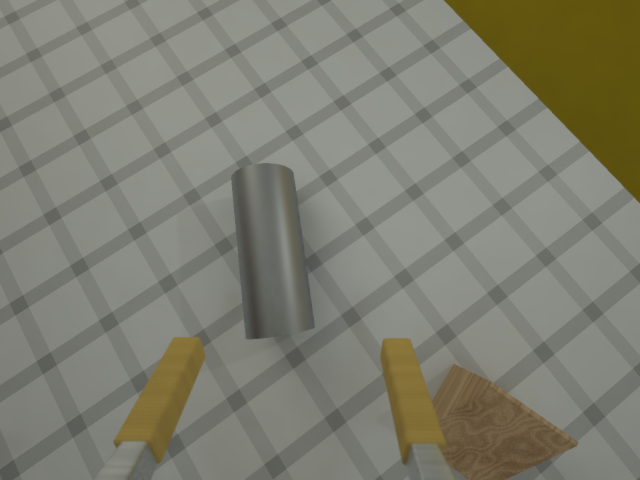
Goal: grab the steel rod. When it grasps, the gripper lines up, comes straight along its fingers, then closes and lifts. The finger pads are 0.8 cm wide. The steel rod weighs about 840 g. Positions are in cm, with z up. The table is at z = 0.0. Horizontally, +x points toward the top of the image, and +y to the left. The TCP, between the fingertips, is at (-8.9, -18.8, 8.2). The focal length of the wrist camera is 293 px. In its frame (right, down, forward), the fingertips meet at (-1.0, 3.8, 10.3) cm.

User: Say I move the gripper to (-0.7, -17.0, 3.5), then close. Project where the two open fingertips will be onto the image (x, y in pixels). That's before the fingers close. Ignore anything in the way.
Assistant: (215, 180) and (325, 180)

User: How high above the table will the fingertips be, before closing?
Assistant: 3.5 cm

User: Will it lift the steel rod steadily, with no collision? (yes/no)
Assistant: no

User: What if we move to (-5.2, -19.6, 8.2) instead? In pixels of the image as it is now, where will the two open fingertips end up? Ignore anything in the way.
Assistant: (232, 241) and (397, 242)
